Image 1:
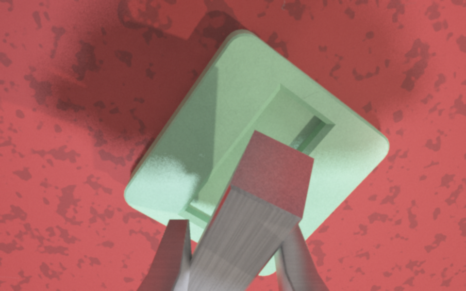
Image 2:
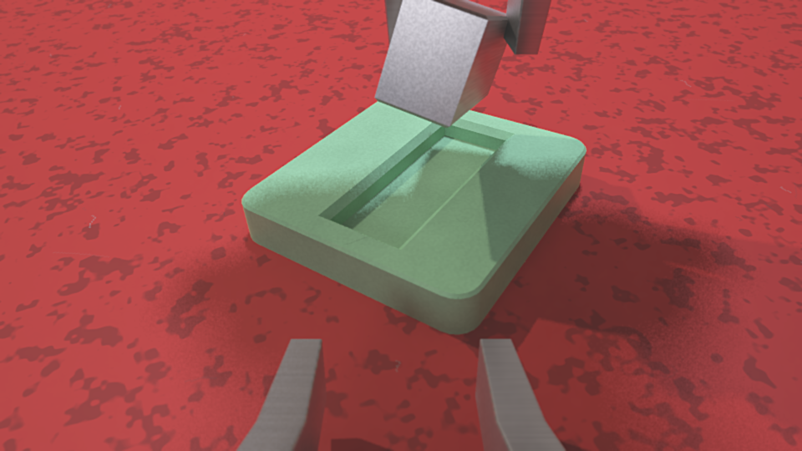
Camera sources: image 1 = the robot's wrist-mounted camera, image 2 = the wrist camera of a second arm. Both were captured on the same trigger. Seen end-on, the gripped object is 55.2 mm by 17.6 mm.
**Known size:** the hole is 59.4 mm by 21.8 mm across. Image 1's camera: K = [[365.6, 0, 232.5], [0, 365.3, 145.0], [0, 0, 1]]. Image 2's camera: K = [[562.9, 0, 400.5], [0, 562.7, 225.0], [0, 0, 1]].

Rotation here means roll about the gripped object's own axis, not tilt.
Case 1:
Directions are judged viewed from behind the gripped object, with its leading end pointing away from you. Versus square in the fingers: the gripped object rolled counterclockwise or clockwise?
clockwise

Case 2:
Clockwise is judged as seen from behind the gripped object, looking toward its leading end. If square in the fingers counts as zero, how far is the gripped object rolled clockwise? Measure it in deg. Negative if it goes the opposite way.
20.1
